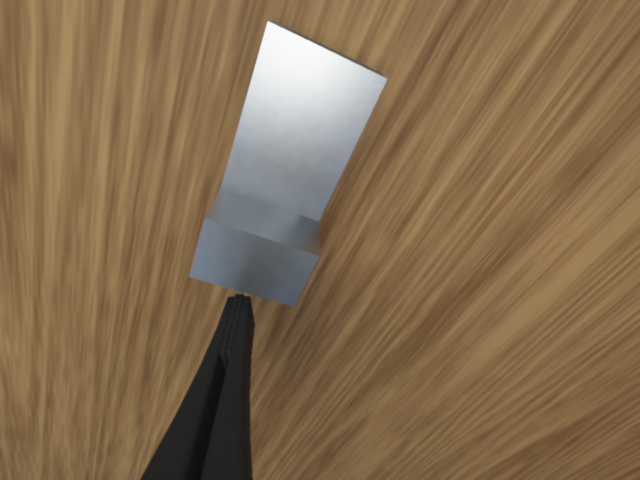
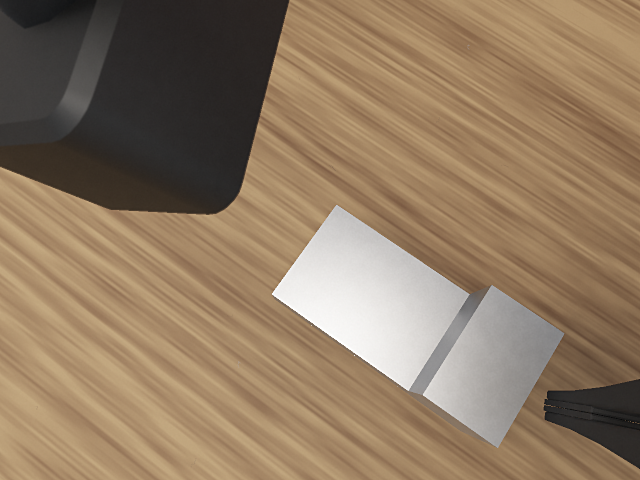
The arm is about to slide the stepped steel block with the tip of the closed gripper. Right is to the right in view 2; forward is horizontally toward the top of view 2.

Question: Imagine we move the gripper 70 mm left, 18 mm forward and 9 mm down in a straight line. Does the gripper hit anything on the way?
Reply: Yes.
